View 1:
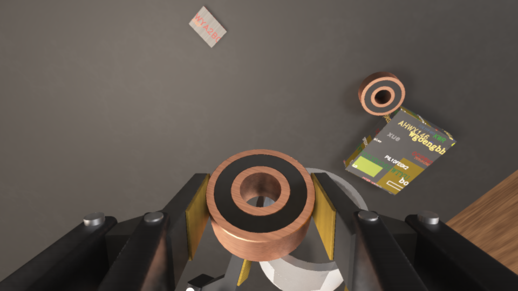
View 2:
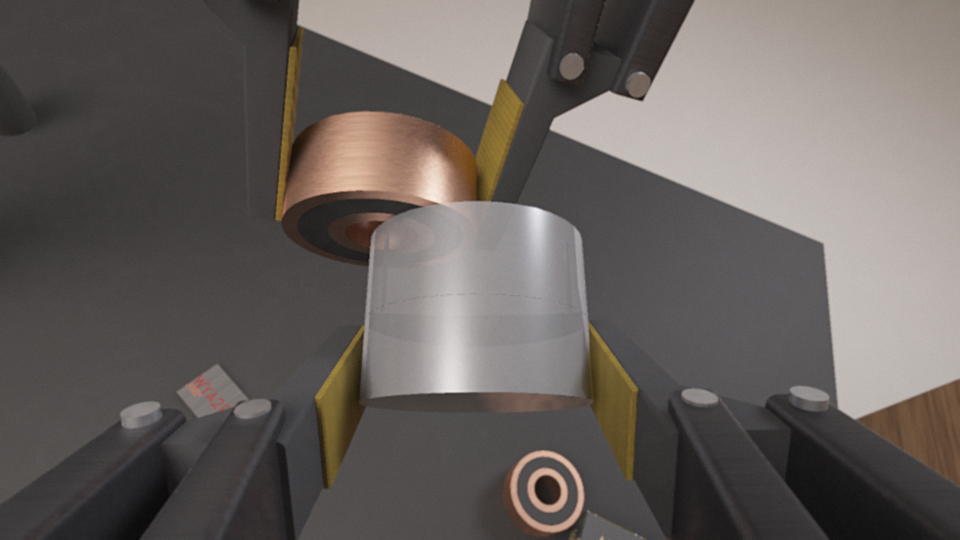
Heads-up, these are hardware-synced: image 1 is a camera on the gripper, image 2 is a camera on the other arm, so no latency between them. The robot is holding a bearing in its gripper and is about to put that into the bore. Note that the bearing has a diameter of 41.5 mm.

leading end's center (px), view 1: [260, 211]
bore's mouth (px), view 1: [312, 212]
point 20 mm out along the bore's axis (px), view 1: [319, 184]
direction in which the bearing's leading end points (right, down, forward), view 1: [0.01, 0.68, 0.73]
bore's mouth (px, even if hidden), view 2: [476, 249]
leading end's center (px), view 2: [382, 236]
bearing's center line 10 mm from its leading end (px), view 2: [385, 195]
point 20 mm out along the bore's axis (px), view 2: [476, 173]
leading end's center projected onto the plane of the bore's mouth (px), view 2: [382, 236]
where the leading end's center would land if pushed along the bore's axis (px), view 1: [260, 212]

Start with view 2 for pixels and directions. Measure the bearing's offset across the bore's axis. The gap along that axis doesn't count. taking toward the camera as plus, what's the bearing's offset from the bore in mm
+5.3 mm

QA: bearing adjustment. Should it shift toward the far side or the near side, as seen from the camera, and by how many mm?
Far side, 5.3 mm
